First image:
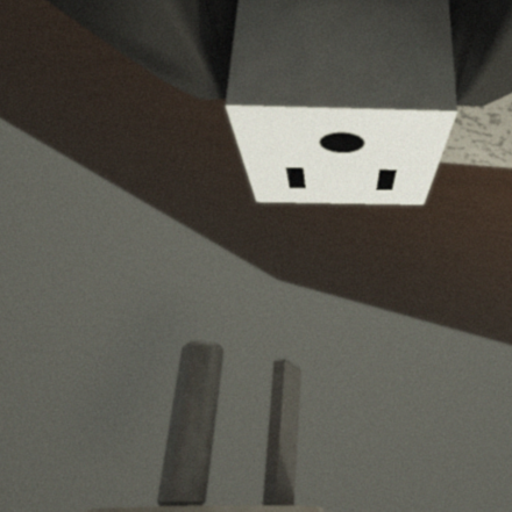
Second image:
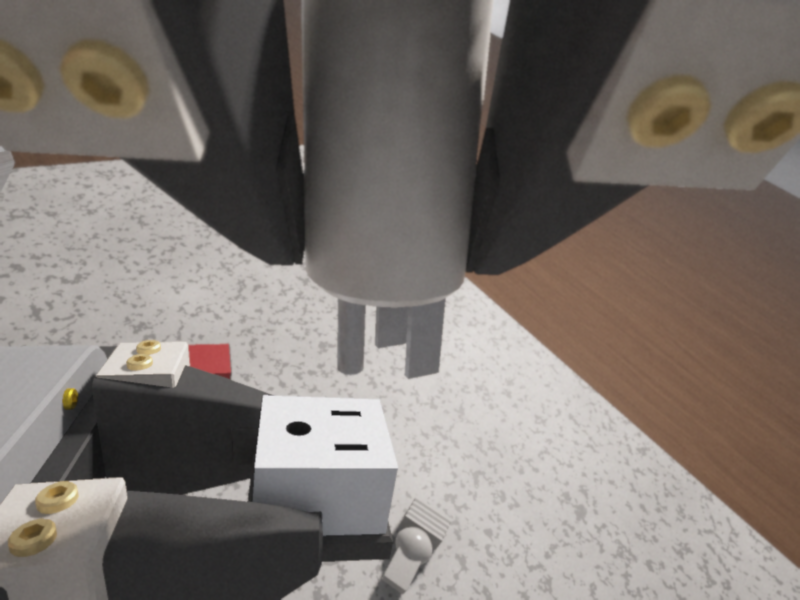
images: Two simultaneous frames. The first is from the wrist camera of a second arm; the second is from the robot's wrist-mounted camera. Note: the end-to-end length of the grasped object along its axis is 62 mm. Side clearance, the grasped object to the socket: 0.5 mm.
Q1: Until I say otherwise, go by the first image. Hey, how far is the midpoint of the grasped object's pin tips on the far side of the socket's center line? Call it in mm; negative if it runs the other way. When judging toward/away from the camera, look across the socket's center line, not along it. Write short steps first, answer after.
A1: The first image: leading end at (225, 357), socket at (341, 163)
The second image: leading end at (380, 364), socket at (325, 428)
Let g be the gap along the axis, d the offset away from the first image's camera, and s the offset to the right in the first image
s ≈ -13.2 mm
In the first image it looks 24.4 mm out along the axis: 0.9 g + 0.43 d + 0.04 s = 24.4
In the second image it looks 8.4 mm across the axis (right is positive): 1.0 d - 0.03 s = 8.4
Solving: g = 23.9 mm, d = 8.0 mm
Answer: 8.0

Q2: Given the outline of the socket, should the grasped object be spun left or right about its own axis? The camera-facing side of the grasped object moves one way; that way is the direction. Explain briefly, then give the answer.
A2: Across its leading end, its midline runs from (173, 360) to (279, 353)
Matched to the socket, that would run from (167, 356) to (283, 357)
So it's rolled about 16° left
Answer: right

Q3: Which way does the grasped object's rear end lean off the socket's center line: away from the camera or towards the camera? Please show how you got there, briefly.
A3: If it were straight, the grasped object would be seen about 83° from end-on
It's seen about 77° from end-on
Its rear end leans 83 - 77 = 6° towards the camera, so its leading end points away from the camera
Answer: towards

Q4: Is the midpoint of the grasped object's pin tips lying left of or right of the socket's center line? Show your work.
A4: Leading end at (225, 357), socket at (341, 163)
Gap along the axis ≈ 23.9 mm
Pushed straight in, it lands at (243, 182)
Its miss has a component of 96.9 px left
Scale that way ≈ 7.33 px/mm
Offset = 96.9 / 7.33 = 13.2 mm
Answer: left
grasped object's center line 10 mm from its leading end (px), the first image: (214, 445)
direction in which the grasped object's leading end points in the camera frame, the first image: [-0.01, -0.85, 0.53]
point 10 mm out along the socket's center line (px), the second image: (330, 389)
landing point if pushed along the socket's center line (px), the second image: (363, 471)

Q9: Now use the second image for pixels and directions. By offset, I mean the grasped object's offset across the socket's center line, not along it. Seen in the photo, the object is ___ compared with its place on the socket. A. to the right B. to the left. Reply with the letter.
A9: A

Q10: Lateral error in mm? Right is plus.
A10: 9.0 mm

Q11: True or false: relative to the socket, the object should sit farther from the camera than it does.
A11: True

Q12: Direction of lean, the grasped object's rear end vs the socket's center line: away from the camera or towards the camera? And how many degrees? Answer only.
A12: 1° towards
